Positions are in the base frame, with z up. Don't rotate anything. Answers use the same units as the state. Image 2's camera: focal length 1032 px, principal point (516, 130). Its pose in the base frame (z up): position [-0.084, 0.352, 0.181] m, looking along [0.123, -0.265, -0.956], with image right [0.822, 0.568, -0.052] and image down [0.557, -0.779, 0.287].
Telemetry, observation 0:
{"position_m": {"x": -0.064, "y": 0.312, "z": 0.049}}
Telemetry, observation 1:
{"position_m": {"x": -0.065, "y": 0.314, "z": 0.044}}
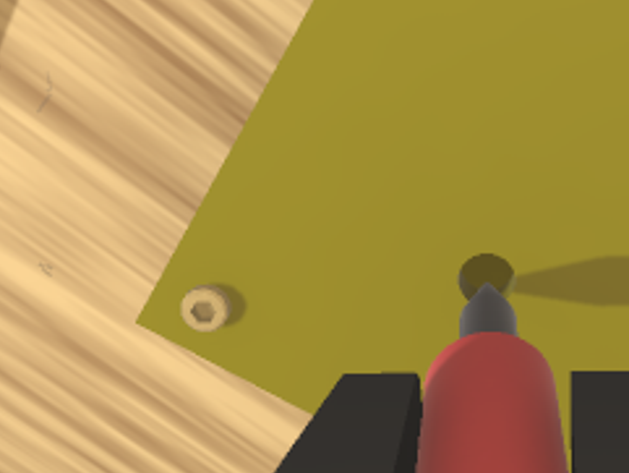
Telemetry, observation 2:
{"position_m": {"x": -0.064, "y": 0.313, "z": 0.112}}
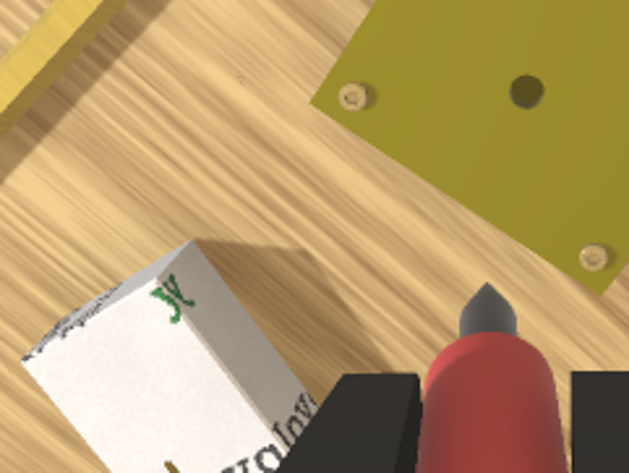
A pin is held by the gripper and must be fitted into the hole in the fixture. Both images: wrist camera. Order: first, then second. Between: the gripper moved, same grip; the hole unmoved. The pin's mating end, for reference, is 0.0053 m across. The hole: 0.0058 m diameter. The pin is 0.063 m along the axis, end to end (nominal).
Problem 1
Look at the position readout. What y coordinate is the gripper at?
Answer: 0.313

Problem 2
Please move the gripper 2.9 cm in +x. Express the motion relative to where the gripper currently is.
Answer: {"x": 0.029, "y": 0.000, "z": 0.000}
